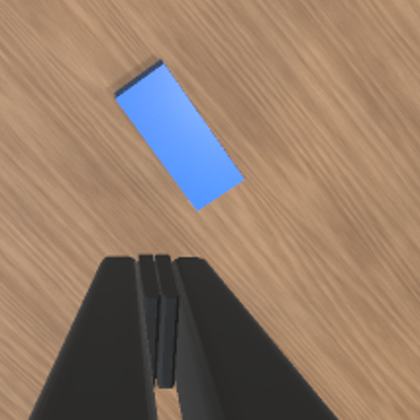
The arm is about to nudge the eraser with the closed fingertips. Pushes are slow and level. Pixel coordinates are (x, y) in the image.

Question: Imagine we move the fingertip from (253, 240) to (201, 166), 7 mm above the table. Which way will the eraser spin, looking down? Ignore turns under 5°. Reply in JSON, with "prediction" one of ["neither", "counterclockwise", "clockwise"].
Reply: {"prediction": "neither"}
